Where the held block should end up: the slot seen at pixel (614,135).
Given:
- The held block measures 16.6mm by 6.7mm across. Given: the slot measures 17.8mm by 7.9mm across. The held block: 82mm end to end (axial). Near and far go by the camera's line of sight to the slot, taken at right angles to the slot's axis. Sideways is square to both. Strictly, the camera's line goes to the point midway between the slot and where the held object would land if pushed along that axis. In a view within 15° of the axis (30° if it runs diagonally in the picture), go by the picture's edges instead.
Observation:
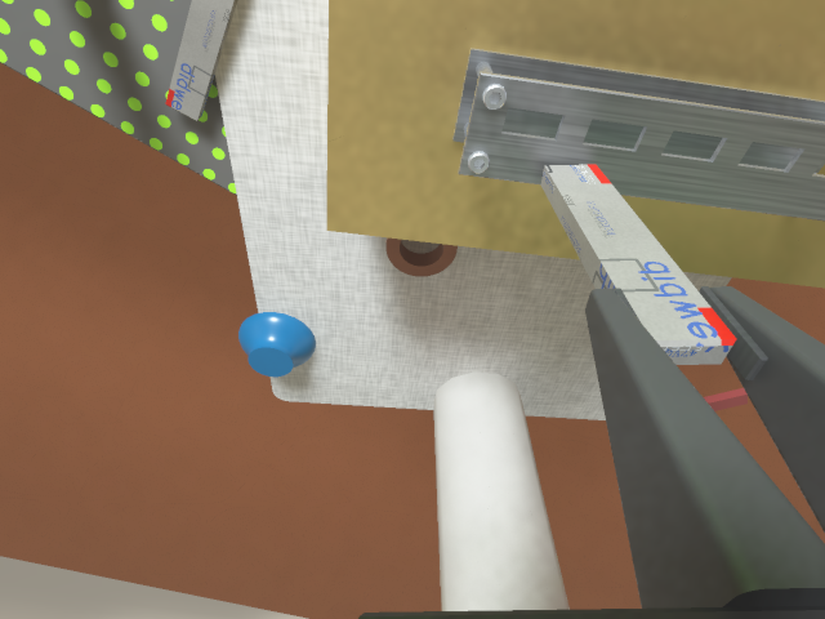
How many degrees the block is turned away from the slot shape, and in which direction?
8° counterclockwise

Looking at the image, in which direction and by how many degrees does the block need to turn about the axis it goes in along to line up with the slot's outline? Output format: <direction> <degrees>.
clockwise 8

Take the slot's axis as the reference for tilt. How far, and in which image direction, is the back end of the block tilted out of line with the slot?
2° to the right

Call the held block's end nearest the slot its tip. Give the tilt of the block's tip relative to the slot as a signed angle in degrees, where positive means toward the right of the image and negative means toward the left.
-2°

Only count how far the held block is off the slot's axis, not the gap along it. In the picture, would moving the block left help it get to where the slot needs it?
No

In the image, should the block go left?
No

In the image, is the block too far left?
Yes
